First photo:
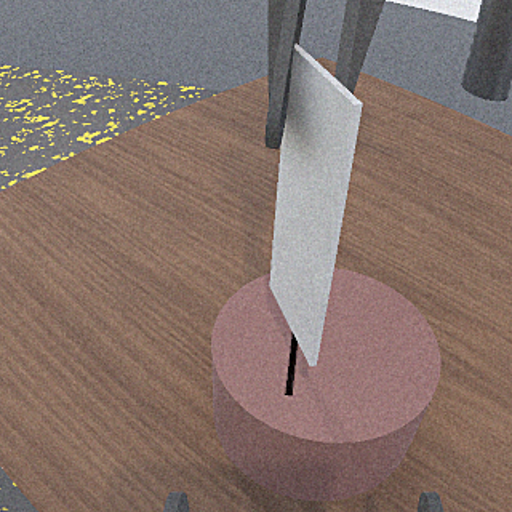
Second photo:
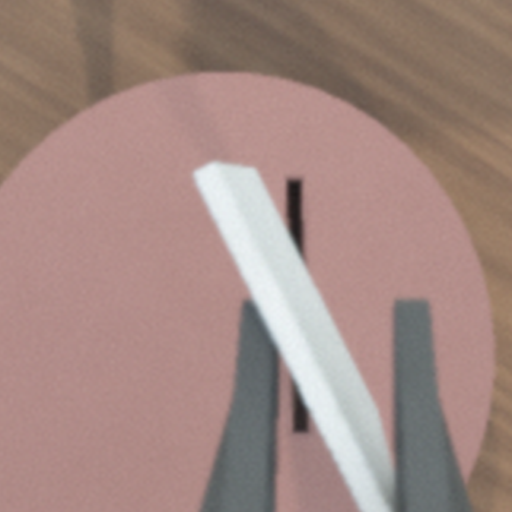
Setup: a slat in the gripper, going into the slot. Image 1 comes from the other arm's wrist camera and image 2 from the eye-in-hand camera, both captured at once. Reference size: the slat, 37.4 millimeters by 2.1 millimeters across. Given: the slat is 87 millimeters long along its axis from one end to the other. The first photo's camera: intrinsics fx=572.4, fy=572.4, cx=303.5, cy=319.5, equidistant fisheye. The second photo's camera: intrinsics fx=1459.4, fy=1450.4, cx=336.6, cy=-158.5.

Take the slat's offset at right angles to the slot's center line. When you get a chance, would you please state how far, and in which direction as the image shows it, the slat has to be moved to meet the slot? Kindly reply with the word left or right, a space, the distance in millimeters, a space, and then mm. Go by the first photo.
right 2.0 mm
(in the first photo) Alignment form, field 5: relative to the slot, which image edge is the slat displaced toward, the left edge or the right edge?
Left edge
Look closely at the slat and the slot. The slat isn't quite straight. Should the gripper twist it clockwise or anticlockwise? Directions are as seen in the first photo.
clockwise
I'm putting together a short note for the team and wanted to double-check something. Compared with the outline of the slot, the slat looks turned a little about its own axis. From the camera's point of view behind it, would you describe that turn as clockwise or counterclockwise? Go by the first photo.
Counterclockwise
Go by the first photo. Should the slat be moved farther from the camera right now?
Yes
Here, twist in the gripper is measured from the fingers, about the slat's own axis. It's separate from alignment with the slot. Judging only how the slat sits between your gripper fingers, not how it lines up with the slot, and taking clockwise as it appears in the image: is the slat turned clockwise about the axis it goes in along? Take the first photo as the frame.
No
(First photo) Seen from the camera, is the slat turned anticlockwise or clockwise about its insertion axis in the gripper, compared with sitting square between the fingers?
Anticlockwise
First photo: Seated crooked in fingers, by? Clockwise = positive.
-28°
